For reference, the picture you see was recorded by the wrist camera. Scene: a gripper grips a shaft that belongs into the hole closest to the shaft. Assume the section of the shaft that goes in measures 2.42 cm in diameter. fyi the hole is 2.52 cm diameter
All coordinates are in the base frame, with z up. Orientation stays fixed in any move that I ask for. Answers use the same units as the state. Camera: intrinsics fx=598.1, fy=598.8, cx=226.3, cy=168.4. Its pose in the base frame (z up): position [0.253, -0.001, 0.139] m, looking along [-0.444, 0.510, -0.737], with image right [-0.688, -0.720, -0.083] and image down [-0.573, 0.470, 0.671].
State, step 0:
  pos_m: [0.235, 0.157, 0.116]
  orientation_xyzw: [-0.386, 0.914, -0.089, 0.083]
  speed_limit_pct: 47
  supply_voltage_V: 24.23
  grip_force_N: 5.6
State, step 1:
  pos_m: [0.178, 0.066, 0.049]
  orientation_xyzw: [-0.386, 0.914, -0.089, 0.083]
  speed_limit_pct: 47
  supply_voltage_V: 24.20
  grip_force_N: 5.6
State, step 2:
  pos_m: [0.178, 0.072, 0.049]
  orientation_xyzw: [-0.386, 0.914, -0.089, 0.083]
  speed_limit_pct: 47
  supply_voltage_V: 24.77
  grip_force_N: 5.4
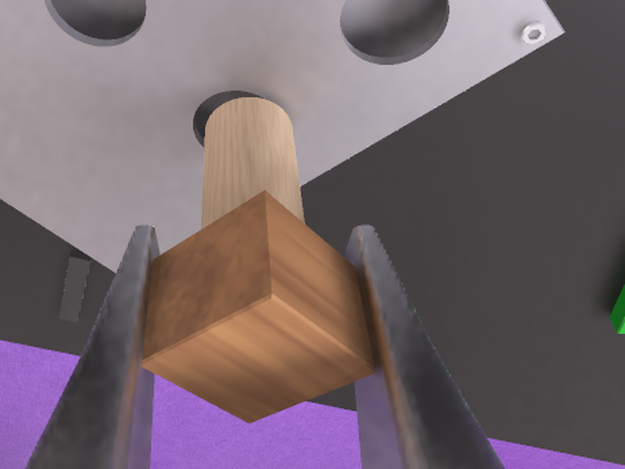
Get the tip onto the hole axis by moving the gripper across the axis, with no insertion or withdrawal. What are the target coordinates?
[0.180, 0.074, 0.049]
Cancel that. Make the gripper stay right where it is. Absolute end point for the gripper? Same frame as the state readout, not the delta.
[0.178, 0.072, 0.049]
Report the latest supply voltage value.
24.77 V
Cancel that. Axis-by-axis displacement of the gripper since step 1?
[0.000, 0.006, 0.000]
